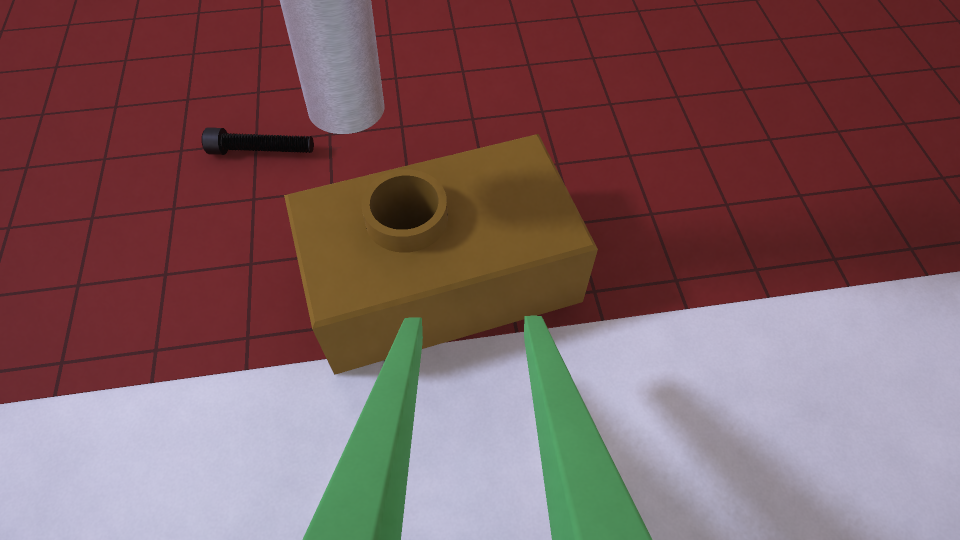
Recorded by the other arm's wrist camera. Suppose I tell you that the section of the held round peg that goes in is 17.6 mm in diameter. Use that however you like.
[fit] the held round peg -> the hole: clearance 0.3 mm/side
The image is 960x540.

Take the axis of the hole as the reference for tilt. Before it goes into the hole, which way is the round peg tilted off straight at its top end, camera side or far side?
Far side

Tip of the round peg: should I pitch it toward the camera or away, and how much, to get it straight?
Away, 4°

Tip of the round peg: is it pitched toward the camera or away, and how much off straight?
Toward, 4°

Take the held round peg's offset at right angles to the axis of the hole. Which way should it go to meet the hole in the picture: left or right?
Right

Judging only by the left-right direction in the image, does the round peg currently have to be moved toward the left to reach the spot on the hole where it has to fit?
No

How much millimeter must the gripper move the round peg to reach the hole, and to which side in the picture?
9.5 mm to the right

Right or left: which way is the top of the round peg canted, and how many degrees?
Right, 2 degrees

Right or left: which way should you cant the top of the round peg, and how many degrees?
Left, 2 degrees

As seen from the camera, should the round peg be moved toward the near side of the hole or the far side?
near

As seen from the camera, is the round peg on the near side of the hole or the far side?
far

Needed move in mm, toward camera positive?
8.2 mm
